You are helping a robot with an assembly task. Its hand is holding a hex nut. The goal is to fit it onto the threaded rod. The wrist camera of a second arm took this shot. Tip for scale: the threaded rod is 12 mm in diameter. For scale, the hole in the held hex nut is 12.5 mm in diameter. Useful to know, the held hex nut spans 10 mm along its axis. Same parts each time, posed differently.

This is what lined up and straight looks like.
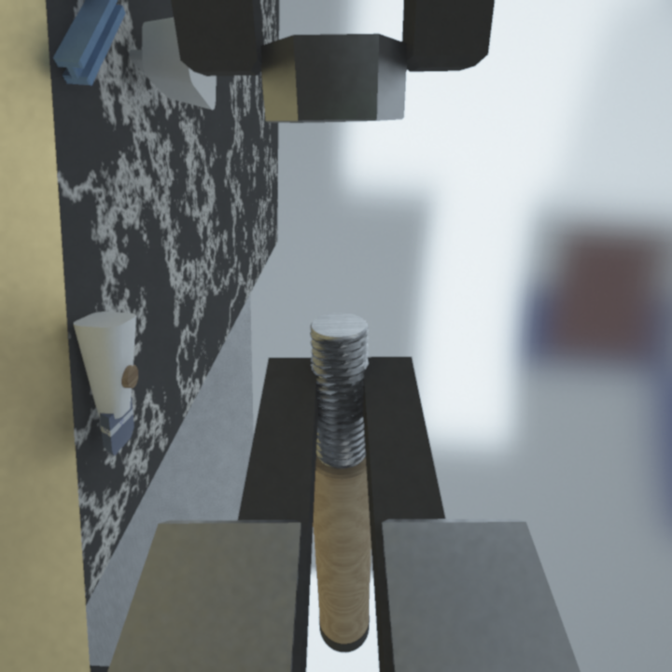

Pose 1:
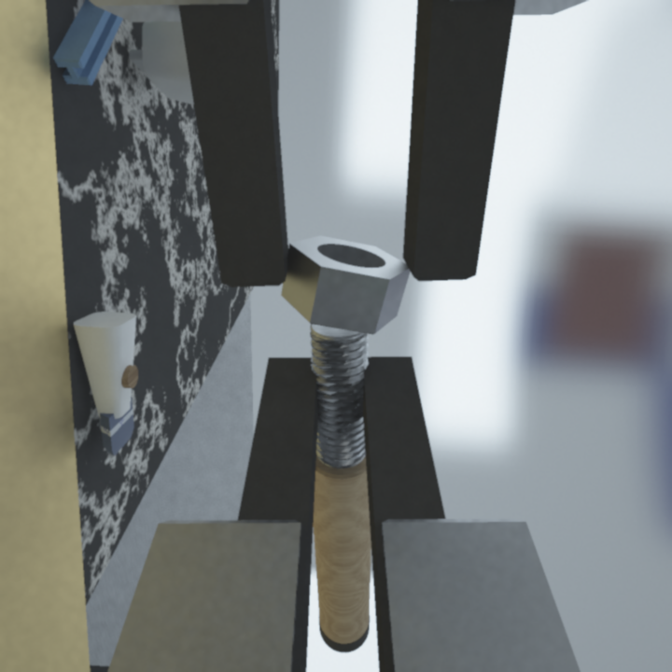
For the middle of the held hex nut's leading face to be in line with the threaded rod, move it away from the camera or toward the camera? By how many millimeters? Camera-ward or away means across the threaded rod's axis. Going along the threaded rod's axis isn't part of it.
3.0 mm away

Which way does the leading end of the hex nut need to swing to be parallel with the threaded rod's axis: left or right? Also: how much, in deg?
13° right

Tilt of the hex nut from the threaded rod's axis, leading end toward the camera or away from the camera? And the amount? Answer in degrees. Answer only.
1° toward
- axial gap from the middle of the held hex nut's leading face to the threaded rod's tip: 5.0 mm

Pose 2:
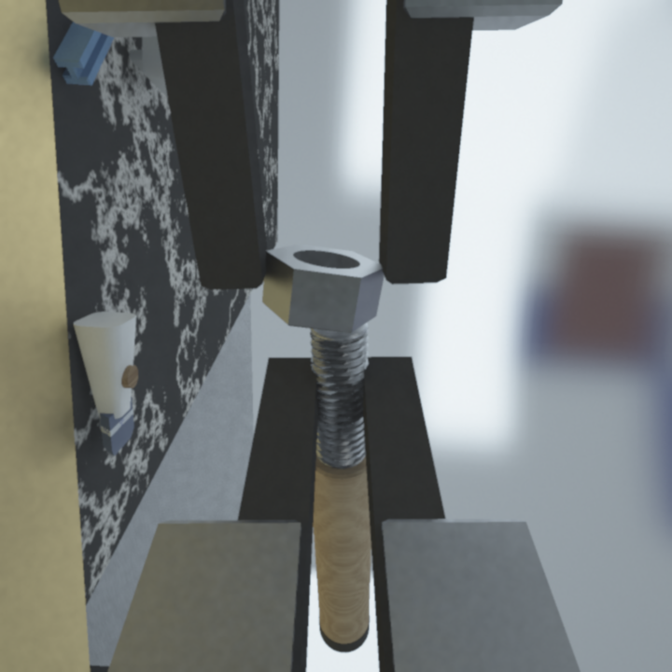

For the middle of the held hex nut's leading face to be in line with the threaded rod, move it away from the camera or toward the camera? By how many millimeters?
1.0 mm away

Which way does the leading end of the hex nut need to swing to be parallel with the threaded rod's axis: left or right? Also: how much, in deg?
9° right

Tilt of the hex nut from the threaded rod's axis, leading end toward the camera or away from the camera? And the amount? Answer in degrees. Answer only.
4° toward
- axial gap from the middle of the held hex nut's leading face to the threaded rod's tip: 3.5 mm

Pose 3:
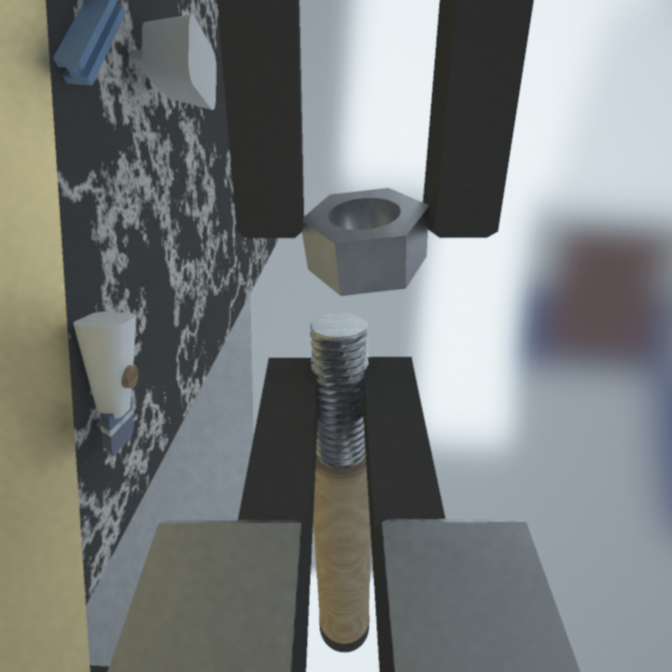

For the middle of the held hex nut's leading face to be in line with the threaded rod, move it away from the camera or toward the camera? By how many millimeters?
0.4 mm toward

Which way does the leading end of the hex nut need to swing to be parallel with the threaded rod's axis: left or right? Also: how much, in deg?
4° left

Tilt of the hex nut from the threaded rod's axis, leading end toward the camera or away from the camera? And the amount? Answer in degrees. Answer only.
13° away
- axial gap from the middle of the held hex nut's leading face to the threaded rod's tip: 12.2 mm

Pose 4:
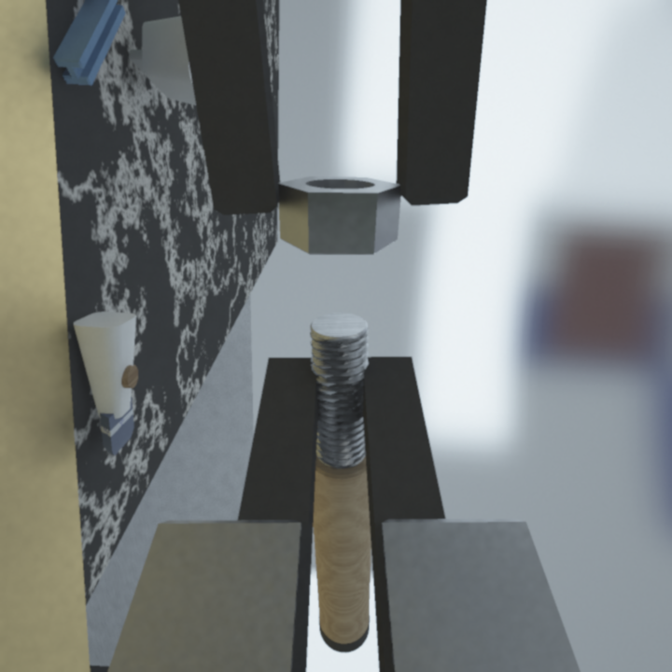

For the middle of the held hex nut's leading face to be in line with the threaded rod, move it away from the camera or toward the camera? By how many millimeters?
3.5 mm toward

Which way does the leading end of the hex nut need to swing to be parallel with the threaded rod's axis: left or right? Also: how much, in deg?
2° right

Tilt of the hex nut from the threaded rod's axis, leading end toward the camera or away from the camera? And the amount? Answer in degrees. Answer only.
0°
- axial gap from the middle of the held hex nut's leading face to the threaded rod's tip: 15.9 mm

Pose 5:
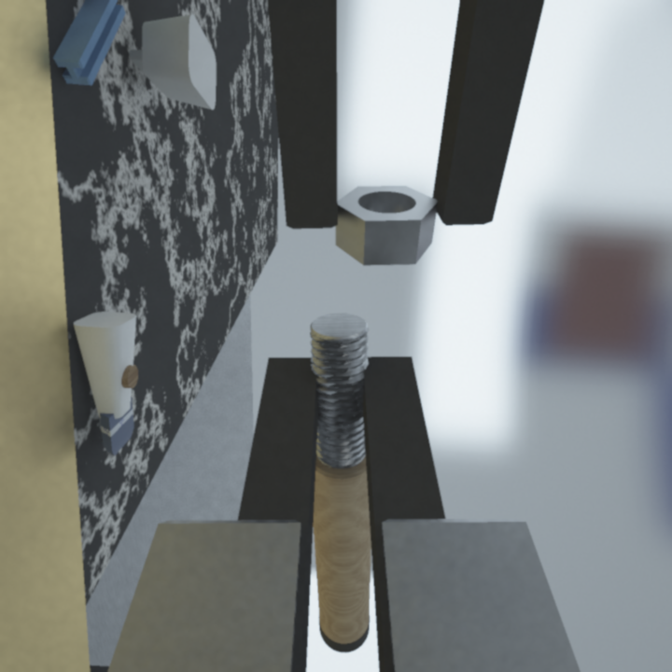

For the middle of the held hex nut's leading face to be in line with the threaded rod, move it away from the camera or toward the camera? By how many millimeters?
20.6 mm toward

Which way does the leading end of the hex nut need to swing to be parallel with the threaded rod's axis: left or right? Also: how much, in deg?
1° right

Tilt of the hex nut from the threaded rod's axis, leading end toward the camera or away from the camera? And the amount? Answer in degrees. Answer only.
11° away
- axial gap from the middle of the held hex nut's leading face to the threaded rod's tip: 10.2 mm

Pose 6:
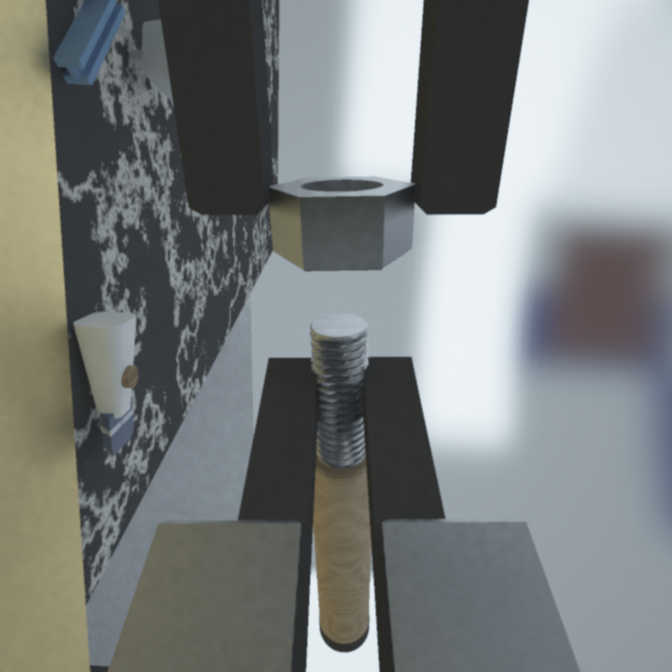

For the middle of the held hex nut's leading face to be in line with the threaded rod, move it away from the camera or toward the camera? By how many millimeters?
9.6 mm away

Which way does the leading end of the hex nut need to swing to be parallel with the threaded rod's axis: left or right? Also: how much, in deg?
0°

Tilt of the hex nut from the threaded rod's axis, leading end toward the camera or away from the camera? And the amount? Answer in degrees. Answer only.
0°
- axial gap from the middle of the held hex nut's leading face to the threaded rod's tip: 17.5 mm
